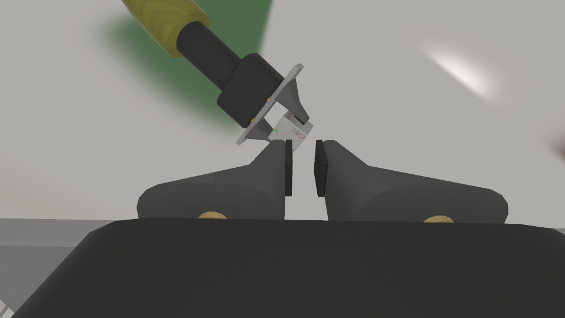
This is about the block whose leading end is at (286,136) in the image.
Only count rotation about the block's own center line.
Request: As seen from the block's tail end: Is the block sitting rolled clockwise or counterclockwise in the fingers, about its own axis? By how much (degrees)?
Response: 5 degrees clockwise
